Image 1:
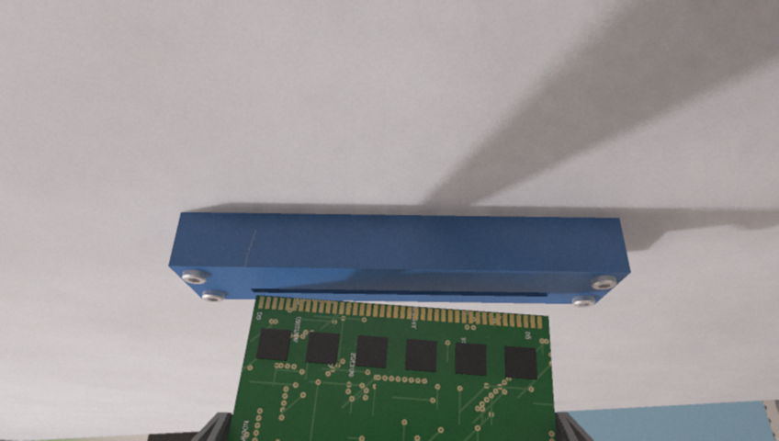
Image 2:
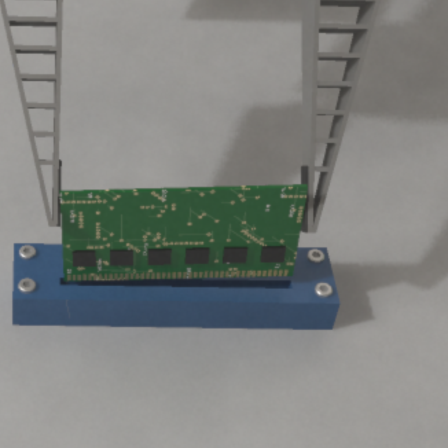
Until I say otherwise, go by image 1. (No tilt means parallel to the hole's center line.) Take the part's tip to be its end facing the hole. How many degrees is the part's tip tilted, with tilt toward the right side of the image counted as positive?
3°
